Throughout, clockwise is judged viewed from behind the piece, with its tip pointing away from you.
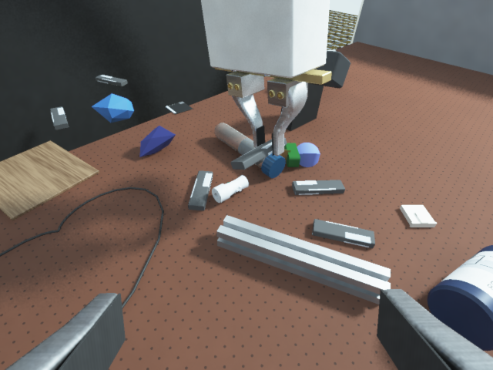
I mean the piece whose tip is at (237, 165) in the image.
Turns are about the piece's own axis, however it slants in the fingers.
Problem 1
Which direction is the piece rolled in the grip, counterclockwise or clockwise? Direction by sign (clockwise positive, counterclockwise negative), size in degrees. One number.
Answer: 18.0
